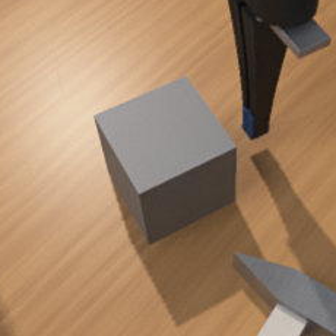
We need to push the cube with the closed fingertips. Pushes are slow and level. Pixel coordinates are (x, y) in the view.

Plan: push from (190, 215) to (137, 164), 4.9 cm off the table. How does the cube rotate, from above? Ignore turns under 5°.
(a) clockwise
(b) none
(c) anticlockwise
a
